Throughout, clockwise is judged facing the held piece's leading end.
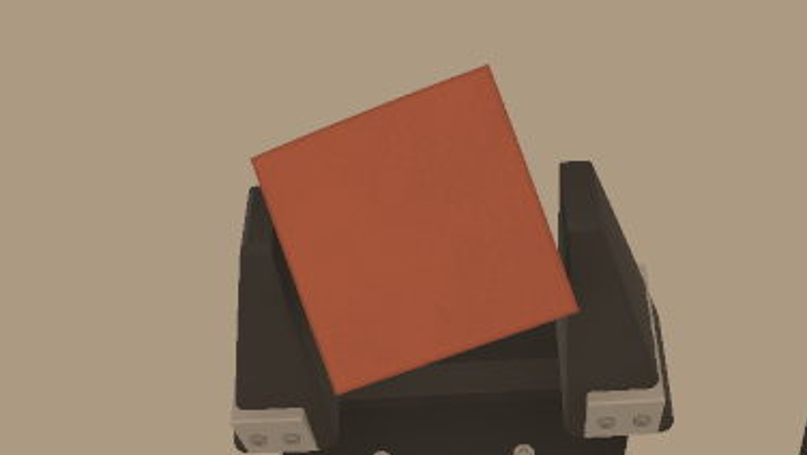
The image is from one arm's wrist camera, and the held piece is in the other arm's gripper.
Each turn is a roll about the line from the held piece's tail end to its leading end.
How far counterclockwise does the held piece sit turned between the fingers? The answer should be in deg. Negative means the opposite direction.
+16
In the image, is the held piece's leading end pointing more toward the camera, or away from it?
toward
